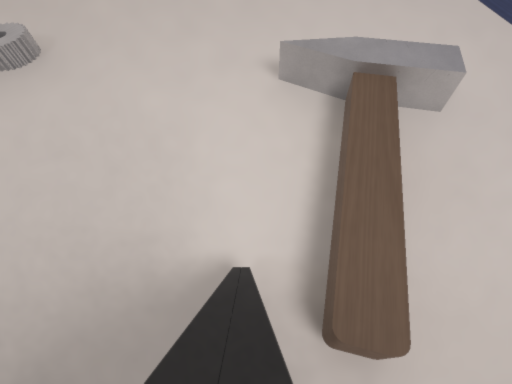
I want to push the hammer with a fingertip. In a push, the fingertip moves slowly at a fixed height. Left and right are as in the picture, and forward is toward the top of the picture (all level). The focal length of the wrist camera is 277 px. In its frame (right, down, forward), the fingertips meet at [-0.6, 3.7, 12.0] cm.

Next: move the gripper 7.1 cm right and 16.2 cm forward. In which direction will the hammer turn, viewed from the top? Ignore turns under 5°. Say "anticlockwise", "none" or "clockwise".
clockwise

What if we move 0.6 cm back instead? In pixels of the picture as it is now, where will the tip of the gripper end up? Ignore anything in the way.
[241, 292]
